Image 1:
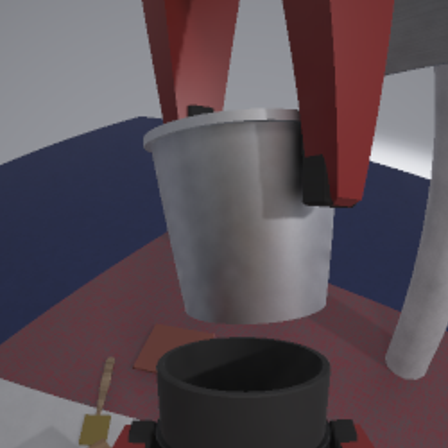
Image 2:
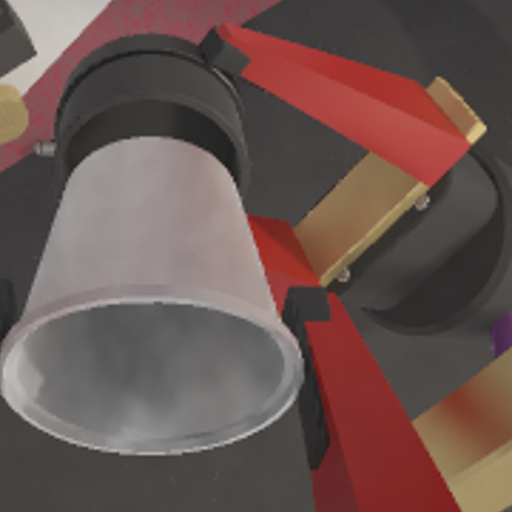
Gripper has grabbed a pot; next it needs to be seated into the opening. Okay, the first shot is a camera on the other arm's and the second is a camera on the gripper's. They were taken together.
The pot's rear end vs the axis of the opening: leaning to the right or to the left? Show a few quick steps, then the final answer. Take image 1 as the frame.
Leading end at [255, 303]
30 mm back along its center line: [247, 171]
If it were straight, that would be at [256, 172]
The difference has a component of 9.5 px to the left
At about 4.54 px/mm, that's 9.5 / 4.54 = 2.1 mm
Its rear end leans asin(2.1 / 30) = 4° that way, so its leading end points to the right
Answer: Left

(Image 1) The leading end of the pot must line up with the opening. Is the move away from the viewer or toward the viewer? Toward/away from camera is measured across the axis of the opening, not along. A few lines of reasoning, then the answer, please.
Image 1: leading end at [255, 303], opening at [243, 360]
Image 2: leading end at [150, 206], opening at [150, 179]
Let g be the gap along the axis, d the offset away from image 1's camera, and s the offset to the right in image 1
s ≈ 2.7 mm
In image 1 it looks 12.9 mm out along the axis: 0.94 g + 0.33 d = 12.9
In image 2 it looks 0.1 mm across the axis (right is positive): -0.81 d + 0.59 s = 0.1
Solving: g = 13.1 mm, d = 1.8 mm
Answer: Toward
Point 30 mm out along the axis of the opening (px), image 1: [244, 229]
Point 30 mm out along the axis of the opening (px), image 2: [150, 284]
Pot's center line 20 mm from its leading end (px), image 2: [150, 290]
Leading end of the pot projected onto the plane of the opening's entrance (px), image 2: [150, 166]
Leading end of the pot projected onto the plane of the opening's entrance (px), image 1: [255, 357]
